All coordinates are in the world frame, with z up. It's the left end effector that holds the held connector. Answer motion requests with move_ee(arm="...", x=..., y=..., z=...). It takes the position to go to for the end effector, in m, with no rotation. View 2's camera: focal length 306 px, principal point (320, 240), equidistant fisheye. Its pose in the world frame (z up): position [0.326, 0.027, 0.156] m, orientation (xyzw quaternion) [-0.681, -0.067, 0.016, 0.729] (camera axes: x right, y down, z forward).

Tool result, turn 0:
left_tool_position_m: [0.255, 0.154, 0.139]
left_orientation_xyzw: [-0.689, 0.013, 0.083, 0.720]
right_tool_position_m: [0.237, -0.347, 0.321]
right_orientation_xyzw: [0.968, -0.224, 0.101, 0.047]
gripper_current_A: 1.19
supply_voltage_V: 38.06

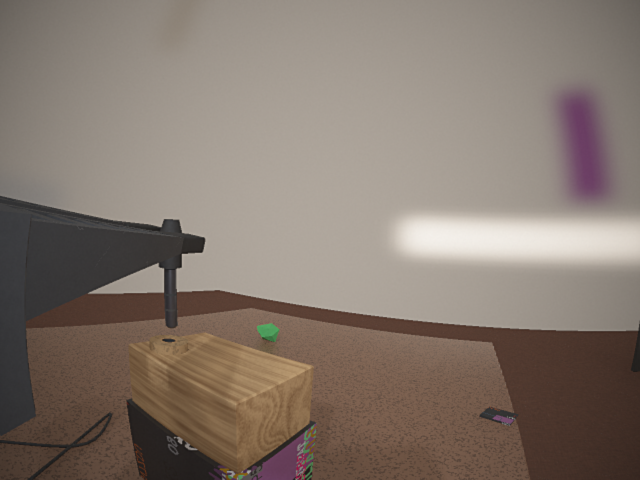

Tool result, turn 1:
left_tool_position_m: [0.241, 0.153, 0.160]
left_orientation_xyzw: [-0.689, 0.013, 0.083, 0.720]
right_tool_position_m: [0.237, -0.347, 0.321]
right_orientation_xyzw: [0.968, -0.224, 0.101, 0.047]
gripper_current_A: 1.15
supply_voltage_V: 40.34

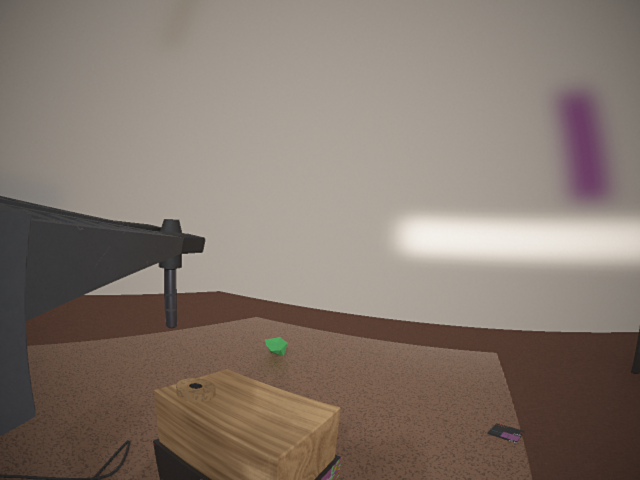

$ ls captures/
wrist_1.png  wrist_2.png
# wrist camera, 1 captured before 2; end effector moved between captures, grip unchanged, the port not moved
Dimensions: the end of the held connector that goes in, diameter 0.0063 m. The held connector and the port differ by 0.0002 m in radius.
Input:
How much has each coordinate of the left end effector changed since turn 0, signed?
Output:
[-0.014, -0.001, 0.021]

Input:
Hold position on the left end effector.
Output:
move_ee(arm="left", x=0.241, y=0.153, z=0.160)

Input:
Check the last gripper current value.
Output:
1.15 A
